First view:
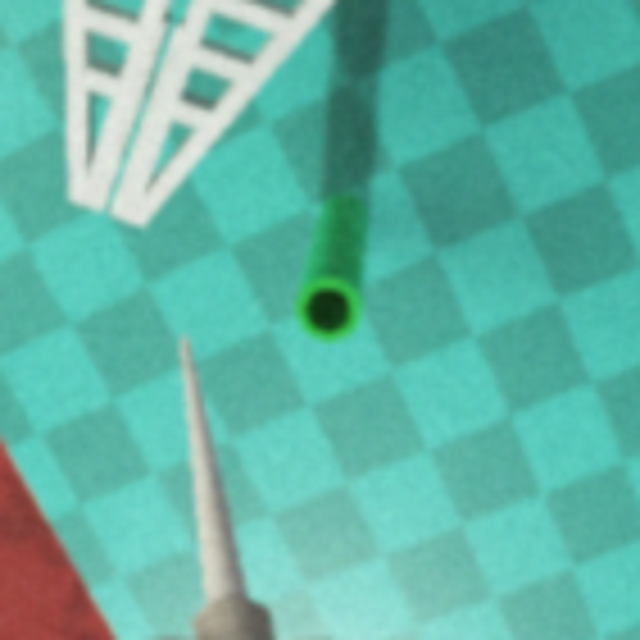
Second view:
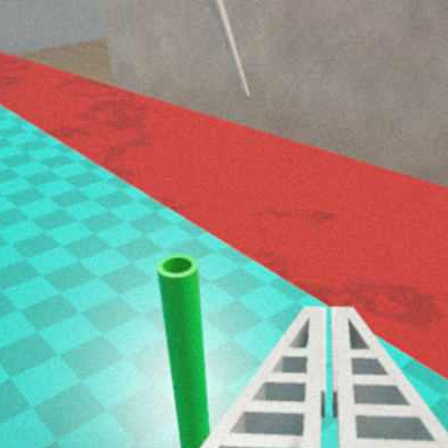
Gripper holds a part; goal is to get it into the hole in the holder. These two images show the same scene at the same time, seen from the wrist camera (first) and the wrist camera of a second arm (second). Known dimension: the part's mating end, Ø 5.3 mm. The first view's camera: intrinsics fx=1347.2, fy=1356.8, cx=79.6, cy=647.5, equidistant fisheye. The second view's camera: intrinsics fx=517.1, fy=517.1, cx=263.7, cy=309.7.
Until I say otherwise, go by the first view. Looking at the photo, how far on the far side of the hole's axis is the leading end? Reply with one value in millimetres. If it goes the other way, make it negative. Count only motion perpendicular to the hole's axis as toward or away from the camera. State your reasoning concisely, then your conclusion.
The first view: leading end at (184, 338), hole at (328, 310)
The second view: leading end at (247, 96), hole at (177, 265)
Let g be the gap along the axis, d the offset away from the first view's camera, and s the offset to the right in the first view
s ≈ -19.1 mm
In the first view it looks 7.2 mm out along the axis: 0.27 g + 0.95 d + 0.15 s = 7.2
In the second view it looks 34.6 mm out along the axis: 0.84 g + 0.53 d + 0.12 s = 34.6
Solving: g = 45.4 mm, d = -2.3 mm
Answer: -2.3

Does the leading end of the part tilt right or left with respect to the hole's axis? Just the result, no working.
Left

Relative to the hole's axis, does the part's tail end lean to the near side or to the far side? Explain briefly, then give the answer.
Leading end at (184, 338)
30 mm back along its center line: (213, 506)
If it were straight, that would be at (147, 412)
The difference has a component of 81.1 px to the far side
At about 7.76 px/mm, that's 81.1 / 7.76 = 10.5 mm
Its tail end leans asin(10.5 / 30) = 20° that way, so its leading end points to the near side
Answer: Far side

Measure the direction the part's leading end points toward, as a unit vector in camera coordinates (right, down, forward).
[-0.07, -0.82, 0.57]

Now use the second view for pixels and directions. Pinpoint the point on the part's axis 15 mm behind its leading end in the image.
(222, 22)

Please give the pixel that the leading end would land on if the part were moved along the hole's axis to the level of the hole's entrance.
(247, 271)

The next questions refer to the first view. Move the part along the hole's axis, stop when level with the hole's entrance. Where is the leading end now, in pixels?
(223, 262)
